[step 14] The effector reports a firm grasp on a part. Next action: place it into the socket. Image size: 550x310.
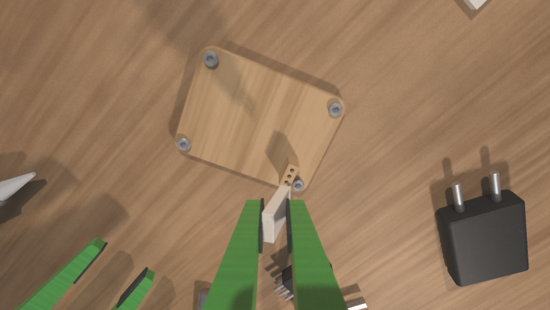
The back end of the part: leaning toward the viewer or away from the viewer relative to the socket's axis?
toward
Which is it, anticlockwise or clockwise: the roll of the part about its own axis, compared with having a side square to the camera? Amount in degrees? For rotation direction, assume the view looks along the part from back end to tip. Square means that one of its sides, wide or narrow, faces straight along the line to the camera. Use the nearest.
26° anticlockwise
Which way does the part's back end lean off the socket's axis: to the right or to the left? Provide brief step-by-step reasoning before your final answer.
Tip at (289, 191)
30 mm back along its center line: (270, 223)
If it were straight, that would be at (292, 233)
The difference has a component of 21.2 px to the left
At about 2.72 px/mm, that's 21.2 / 2.72 = 7.8 mm
Its back end leans asin(7.8 / 30) = 15° that way, so its tip points to the right
Answer: left
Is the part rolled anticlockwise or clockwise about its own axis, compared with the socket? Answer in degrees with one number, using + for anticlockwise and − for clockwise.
22
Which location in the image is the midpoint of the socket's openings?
(289, 176)
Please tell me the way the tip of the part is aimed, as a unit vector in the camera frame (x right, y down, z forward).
[0.27, -0.30, 0.92]
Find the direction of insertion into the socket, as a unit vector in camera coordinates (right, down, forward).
[0.00, -0.41, 0.91]
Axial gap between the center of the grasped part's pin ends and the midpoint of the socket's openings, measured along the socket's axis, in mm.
12.6 mm
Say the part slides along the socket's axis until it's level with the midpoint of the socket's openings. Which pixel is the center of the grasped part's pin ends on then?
(288, 177)
